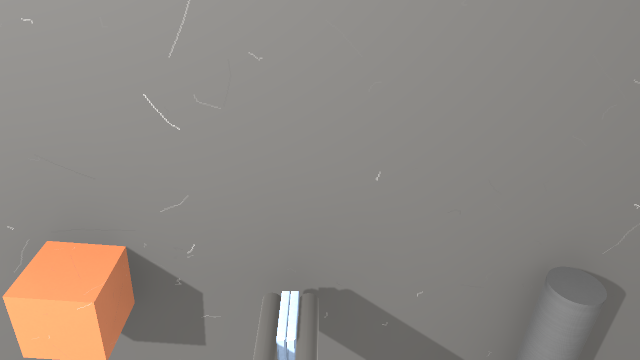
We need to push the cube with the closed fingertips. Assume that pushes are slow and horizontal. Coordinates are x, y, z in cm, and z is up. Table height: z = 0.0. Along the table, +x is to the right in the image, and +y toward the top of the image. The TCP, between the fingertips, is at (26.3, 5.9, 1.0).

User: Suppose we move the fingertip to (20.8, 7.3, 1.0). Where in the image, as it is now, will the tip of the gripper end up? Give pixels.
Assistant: (98, 274)

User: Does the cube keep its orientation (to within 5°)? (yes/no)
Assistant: no
